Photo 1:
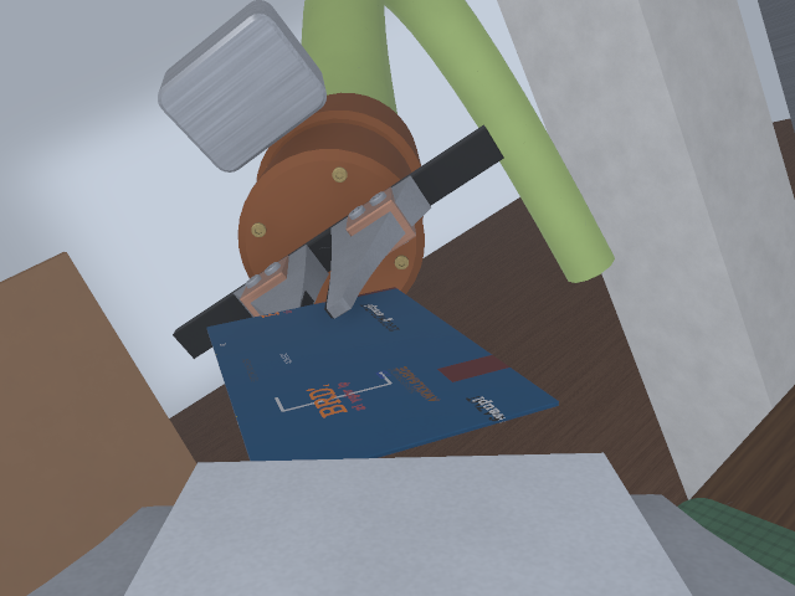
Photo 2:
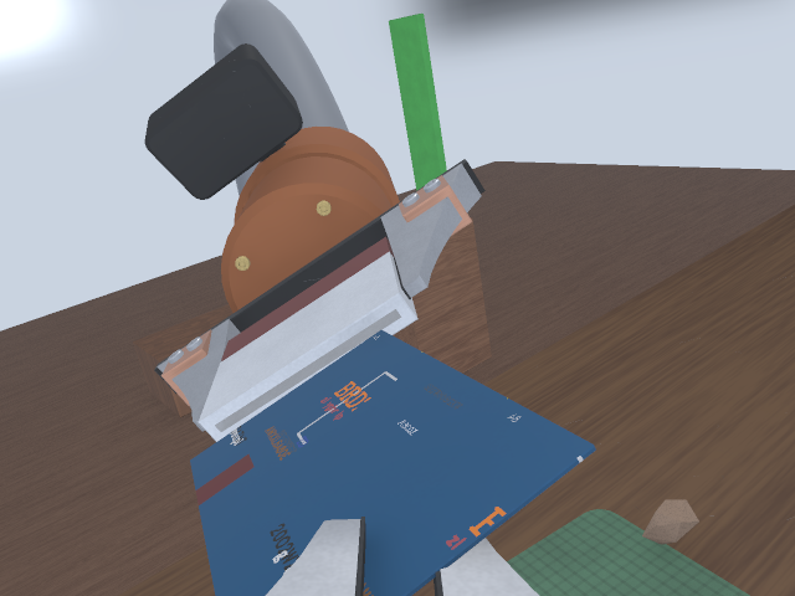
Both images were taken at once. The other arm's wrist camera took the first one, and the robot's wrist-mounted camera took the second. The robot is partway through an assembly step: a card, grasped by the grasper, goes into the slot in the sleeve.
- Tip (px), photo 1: (420, 444)
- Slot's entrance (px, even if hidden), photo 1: (401, 481)
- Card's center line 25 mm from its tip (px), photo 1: (373, 388)
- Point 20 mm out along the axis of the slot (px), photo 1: (399, 424)
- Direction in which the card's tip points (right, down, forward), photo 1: [0.34, 0.27, -0.90]
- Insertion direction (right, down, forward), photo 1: [0.00, 0.28, -0.96]
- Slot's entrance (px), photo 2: (306, 372)
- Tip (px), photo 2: (289, 394)
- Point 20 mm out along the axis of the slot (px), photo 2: (302, 412)
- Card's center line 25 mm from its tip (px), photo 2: (314, 426)
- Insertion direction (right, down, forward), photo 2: [-0.08, -0.37, 0.93]
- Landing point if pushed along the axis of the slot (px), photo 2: (292, 375)
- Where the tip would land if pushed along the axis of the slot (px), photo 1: (422, 473)
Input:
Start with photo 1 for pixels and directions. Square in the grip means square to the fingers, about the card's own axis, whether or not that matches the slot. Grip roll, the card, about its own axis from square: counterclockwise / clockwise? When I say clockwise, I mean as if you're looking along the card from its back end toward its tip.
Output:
Counterclockwise
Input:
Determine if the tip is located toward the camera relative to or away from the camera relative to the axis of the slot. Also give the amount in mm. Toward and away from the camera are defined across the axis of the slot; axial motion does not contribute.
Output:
1.2 mm toward
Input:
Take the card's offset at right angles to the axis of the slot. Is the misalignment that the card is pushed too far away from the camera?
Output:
No
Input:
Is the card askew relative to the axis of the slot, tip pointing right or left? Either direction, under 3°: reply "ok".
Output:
Right
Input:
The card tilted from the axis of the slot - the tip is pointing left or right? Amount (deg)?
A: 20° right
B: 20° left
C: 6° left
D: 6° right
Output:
A
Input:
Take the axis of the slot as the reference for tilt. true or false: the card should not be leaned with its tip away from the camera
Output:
true
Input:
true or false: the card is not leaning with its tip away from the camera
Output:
false
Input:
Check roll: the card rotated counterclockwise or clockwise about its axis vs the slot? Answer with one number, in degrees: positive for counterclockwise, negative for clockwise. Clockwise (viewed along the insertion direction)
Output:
-5
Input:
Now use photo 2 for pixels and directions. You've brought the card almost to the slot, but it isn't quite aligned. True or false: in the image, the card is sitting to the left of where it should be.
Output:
True
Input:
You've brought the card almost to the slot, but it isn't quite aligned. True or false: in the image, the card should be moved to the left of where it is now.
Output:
False
